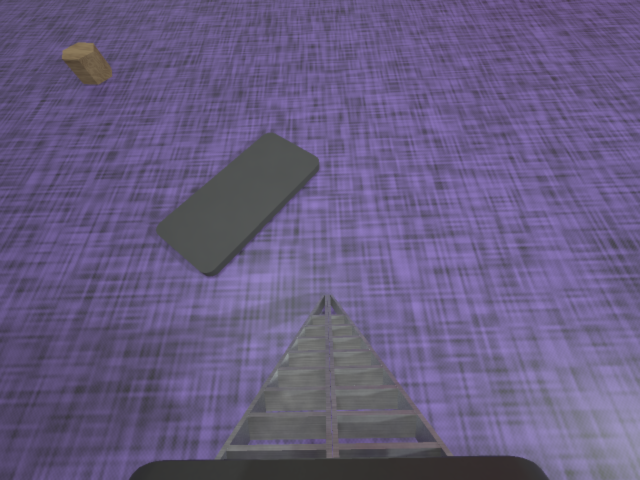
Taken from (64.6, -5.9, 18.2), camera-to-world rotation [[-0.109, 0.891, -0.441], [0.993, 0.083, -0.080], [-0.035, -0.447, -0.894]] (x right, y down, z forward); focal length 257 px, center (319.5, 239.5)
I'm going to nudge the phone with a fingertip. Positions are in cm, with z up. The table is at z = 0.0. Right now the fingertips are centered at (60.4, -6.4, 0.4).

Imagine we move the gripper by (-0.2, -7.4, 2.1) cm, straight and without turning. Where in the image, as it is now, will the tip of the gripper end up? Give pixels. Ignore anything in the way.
(213, 277)

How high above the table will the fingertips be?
2.5 cm

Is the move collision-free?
Yes

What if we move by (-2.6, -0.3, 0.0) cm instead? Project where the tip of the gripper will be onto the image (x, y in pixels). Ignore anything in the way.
(327, 264)
